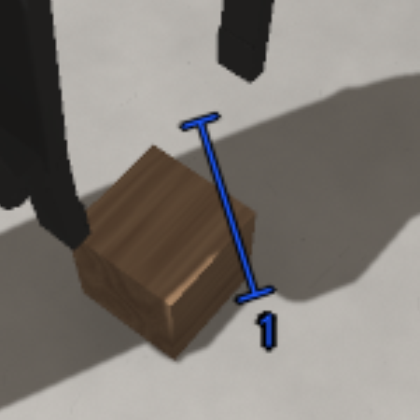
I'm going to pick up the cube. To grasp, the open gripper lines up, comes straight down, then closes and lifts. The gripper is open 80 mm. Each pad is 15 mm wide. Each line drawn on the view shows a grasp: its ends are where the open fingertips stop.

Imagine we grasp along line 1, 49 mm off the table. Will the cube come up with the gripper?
No
